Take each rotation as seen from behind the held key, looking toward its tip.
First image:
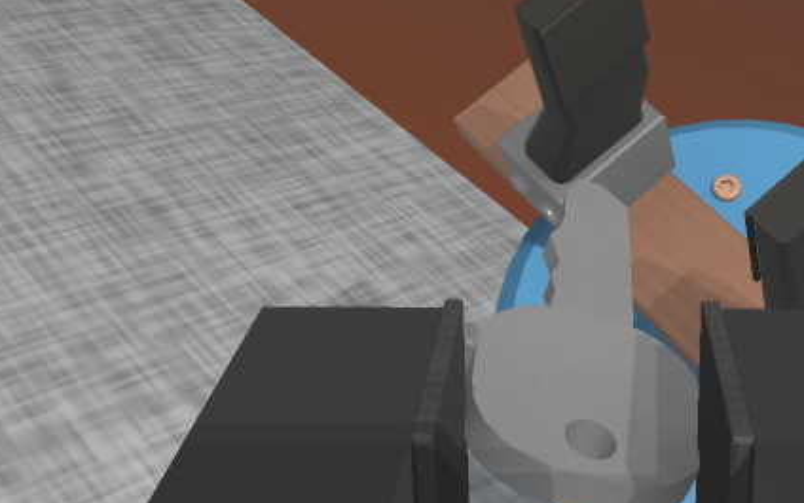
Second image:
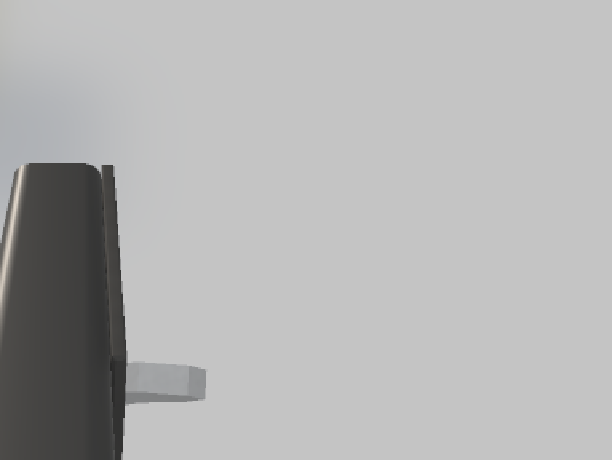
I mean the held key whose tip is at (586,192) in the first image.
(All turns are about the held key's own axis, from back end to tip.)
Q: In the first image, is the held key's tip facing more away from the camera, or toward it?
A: away
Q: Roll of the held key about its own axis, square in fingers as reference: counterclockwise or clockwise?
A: clockwise
